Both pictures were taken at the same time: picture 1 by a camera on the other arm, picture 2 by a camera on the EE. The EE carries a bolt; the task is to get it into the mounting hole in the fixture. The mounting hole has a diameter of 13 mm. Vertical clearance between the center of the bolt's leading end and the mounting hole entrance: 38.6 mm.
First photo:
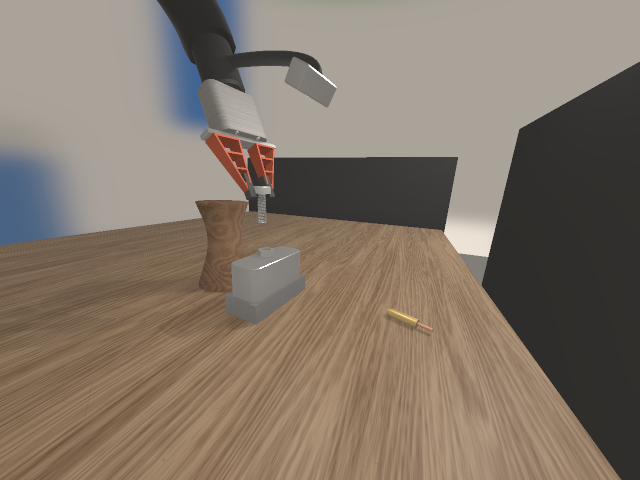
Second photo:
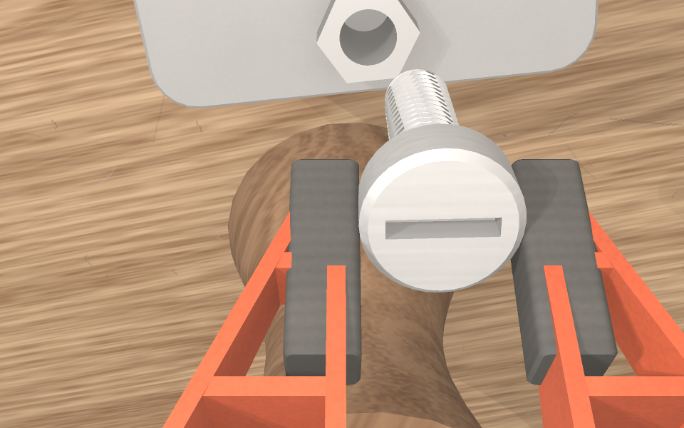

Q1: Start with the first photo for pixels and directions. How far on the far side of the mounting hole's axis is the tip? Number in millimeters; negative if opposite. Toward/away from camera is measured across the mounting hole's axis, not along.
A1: -5.5
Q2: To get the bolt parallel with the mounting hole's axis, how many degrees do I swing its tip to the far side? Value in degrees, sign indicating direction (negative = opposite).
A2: 1
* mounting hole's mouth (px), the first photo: [266, 249]
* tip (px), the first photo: [262, 222]
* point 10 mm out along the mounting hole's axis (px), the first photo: [266, 242]
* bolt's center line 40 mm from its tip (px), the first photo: [261, 191]
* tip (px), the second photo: [416, 97]
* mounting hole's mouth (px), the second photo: [368, 37]
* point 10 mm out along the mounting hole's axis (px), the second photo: [370, 52]
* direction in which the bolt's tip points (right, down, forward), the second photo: [0.00, -0.50, 0.87]
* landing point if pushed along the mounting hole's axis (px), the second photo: [400, 34]
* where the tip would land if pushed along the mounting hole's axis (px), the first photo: [262, 250]
